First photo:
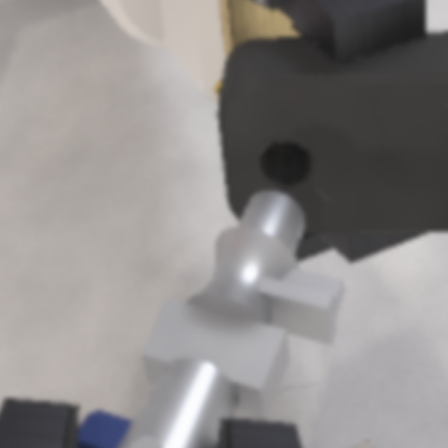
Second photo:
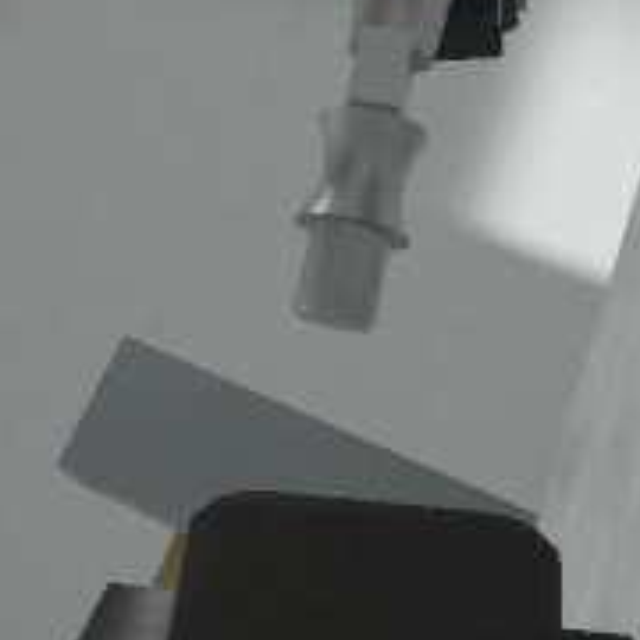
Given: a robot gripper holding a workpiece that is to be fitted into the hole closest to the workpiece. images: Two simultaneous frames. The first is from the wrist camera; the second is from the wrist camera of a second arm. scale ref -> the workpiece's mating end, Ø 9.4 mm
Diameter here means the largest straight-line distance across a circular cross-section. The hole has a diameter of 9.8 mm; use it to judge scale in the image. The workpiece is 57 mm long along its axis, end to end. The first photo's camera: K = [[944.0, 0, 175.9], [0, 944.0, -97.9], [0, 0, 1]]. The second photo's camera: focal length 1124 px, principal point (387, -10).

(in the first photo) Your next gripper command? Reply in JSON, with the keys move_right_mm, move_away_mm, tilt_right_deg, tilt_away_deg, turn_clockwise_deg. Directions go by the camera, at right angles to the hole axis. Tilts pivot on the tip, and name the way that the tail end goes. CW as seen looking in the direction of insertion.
{"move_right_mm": 1.1, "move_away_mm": 7.0, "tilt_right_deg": 16, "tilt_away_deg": -8, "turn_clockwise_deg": 0}
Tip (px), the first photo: (277, 212)
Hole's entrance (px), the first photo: (285, 164)
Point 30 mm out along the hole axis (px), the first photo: (282, 283)
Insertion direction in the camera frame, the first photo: [0.13, -0.36, 0.92]
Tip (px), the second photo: (332, 321)
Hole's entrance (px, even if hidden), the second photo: (379, 538)
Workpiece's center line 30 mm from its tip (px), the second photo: (385, 74)
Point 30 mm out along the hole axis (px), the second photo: (401, 264)
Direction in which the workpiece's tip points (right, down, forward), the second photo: [-0.20, 0.88, -0.43]
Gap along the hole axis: 22 mm
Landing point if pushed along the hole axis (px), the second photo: (307, 530)
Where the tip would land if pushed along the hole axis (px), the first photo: (280, 132)

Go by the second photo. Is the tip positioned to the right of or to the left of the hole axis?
Left
